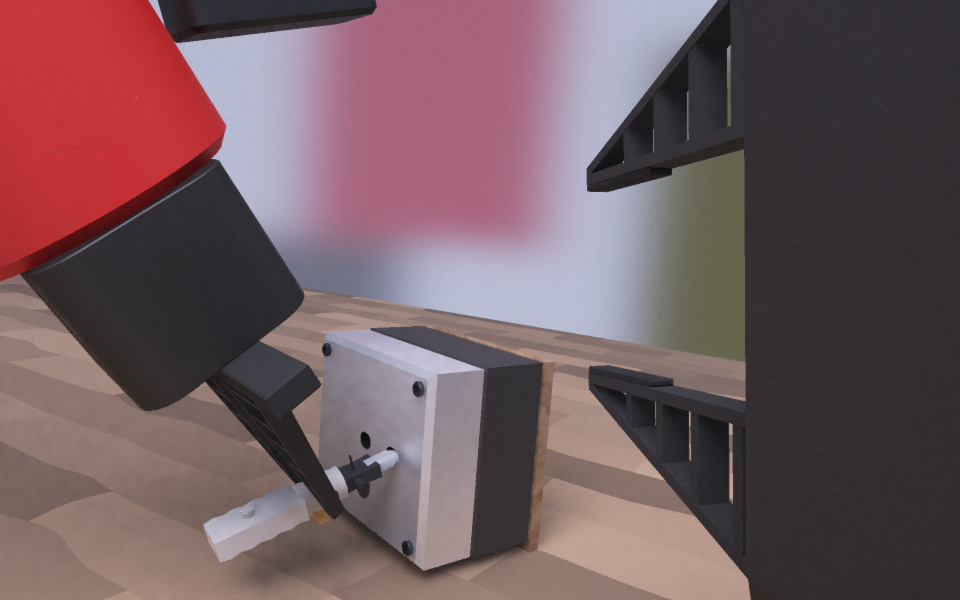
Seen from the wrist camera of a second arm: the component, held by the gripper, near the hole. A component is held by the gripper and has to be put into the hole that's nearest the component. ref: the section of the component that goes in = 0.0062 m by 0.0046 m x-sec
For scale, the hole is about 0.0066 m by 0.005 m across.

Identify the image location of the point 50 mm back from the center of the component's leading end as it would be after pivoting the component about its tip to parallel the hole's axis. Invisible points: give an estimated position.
(234, 483)

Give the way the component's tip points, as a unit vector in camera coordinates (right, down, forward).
[0.81, -0.30, 0.51]

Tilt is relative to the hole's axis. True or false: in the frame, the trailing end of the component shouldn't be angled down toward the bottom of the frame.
True

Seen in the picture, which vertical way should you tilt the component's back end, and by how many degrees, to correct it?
Up, 15°

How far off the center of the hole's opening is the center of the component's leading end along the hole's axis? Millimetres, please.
1 mm

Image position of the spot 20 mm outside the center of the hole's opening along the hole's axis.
(333, 466)

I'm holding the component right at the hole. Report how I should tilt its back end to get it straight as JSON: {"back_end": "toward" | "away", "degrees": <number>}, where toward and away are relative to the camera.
{"back_end": "toward", "degrees": 10}

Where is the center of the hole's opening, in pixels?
(391, 456)

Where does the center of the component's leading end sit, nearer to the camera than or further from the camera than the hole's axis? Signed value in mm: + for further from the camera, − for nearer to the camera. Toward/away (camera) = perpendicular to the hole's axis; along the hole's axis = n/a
-4

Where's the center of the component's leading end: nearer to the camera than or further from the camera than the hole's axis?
Nearer

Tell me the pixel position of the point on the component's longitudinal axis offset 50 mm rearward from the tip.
(237, 530)

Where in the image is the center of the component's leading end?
(395, 455)

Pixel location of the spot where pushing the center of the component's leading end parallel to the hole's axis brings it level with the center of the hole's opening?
(398, 454)

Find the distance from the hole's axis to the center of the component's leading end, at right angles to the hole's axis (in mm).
4 mm
